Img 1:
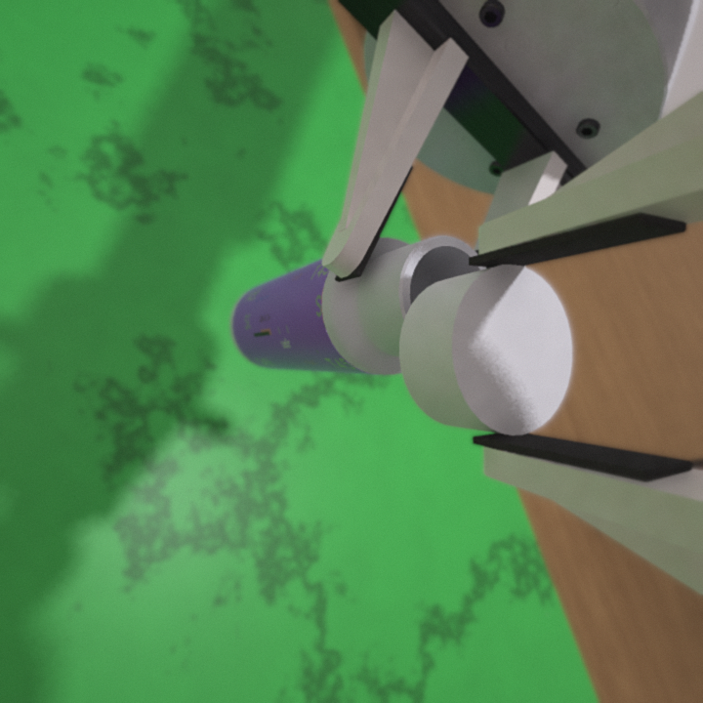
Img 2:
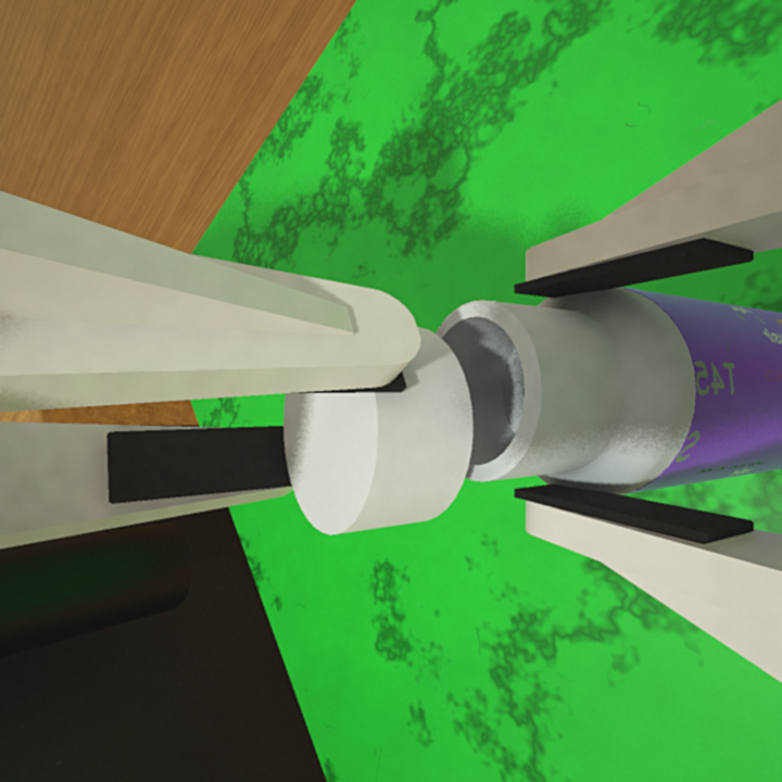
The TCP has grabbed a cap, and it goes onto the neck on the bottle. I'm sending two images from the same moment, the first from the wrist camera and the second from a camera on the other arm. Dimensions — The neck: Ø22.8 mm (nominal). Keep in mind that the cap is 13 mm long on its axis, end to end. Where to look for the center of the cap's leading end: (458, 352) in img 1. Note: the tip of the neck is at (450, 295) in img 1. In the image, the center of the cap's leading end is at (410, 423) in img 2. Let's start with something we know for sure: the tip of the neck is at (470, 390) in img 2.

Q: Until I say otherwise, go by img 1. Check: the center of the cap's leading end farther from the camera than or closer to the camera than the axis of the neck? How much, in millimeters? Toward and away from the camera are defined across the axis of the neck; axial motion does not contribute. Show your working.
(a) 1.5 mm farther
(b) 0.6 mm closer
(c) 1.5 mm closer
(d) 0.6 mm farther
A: Img 1: leading end at (458, 352), neck at (450, 295)
Img 2: leading end at (410, 423), neck at (470, 390)
Let g be the gap along the axis, d the offset away from img 1's camera, and s the offset downward in img 1
s ≈ 10.5 mm
In img 1 it looks 0.0 mm out along the axis: 0.66 g + 0.75 d - 0.06 s = 0.0
In img 2 it looks 8.2 mm out along the axis: 0.77 g - 0.36 d + 0.53 s = 8.2
Solving: g = 2.7 mm, d = -1.5 mm
So: c

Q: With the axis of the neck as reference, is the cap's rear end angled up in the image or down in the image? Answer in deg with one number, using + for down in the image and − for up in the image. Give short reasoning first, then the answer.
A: Leading end at (458, 352)
10 mm back along its center line: (501, 350)
If it were straight, that would be at (501, 351)
The difference has a component of 1.6 px up in the image
At about 6.15 px/mm, that's 1.6 / 6.15 = 0.3 mm
Its rear end leans asin(0.3 / 10) = 2° that way, so its leading end points down in the image
So: -2
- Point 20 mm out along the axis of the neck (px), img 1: (539, 280)
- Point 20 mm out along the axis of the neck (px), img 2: (324, 390)
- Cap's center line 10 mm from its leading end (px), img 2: (346, 425)
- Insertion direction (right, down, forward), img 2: [0.85, 0.00, 0.52]
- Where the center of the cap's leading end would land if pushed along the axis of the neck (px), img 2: (426, 422)
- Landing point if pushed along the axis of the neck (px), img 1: (448, 352)

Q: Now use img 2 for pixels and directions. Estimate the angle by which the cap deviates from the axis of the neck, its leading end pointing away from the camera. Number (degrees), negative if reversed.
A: 1

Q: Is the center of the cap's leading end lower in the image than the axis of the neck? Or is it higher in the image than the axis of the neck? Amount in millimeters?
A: Lower, 4.1 mm
